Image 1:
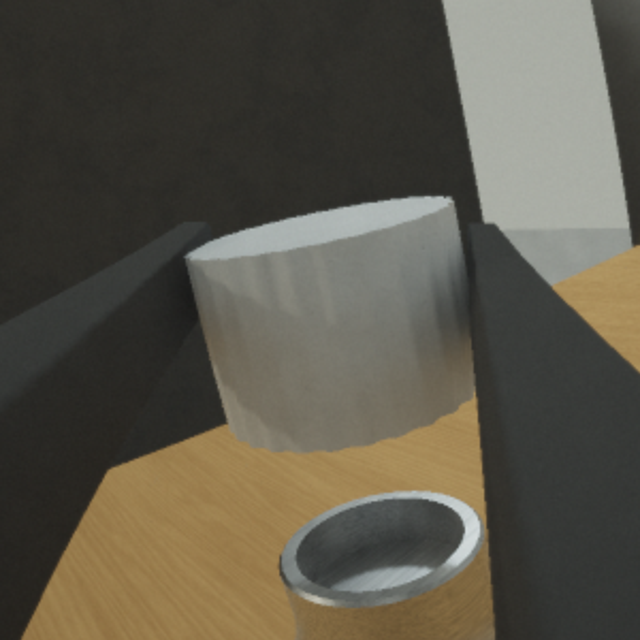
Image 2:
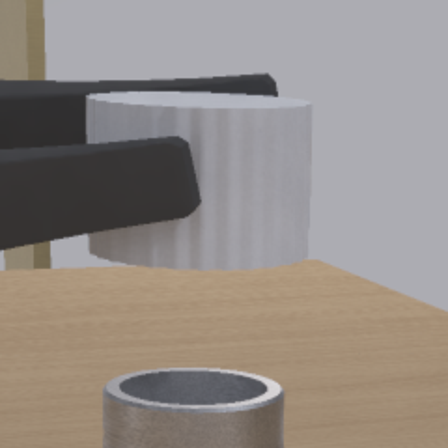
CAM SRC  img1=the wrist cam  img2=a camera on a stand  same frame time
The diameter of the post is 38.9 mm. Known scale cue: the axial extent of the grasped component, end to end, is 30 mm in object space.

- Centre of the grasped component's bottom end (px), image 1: [356, 394]
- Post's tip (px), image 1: [379, 540]
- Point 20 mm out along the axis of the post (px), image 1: [355, 446]
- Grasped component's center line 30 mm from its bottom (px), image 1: [318, 226]
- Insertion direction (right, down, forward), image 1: [0.18, 0.98, 0.12]
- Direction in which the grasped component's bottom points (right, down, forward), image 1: [0.18, 0.98, 0.12]
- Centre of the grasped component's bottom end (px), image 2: [199, 252]
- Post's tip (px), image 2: [193, 387]
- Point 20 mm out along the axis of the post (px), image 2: [194, 293]
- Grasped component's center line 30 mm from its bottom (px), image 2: [200, 100]
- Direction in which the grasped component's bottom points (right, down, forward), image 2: [-0.03, 0.93, 0.36]
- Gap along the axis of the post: 28.9 mm
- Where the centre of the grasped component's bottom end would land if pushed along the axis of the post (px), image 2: [198, 389]
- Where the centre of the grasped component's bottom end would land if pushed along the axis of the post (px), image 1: [390, 534]
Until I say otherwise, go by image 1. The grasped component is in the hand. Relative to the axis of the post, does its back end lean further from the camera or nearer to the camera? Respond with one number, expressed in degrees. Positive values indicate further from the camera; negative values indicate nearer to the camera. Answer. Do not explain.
0
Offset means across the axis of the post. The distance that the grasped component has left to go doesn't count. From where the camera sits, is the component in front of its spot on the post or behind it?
behind
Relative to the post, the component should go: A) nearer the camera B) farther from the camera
A
